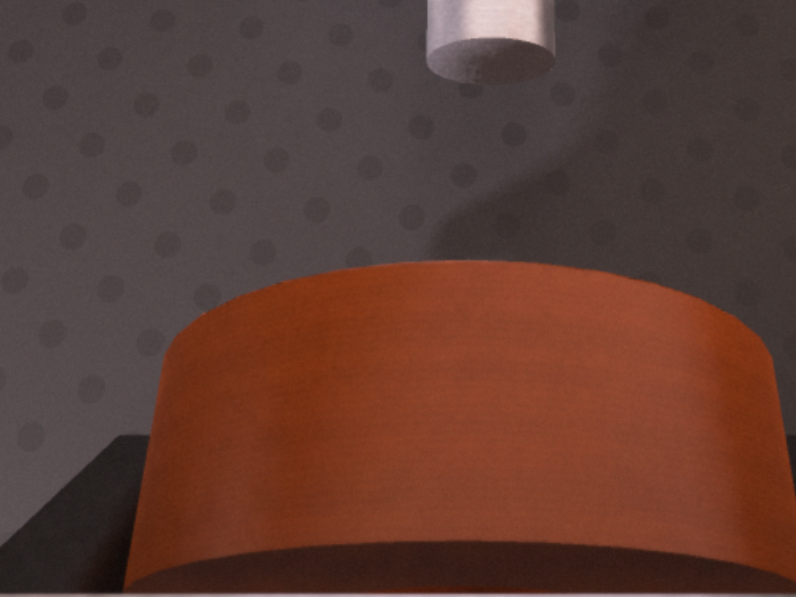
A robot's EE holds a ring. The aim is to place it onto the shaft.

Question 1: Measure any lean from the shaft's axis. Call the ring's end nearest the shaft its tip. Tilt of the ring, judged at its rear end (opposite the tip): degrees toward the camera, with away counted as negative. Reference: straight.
15°
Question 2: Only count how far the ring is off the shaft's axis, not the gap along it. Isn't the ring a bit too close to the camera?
Yes
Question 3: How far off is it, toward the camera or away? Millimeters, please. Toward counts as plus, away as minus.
+1.4 mm
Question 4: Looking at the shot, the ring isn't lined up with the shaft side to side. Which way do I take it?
Right
